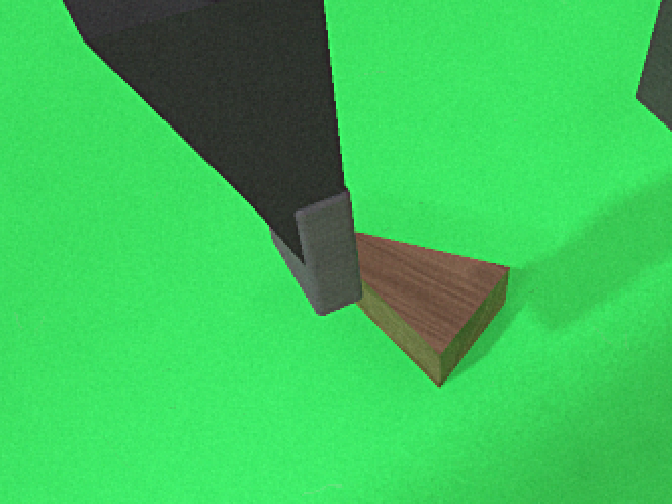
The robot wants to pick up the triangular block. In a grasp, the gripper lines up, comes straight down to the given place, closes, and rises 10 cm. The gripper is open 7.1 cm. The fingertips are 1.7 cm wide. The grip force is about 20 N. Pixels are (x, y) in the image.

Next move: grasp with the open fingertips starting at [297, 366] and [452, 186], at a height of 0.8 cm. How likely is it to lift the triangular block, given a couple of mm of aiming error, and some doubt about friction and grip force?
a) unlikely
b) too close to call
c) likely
c
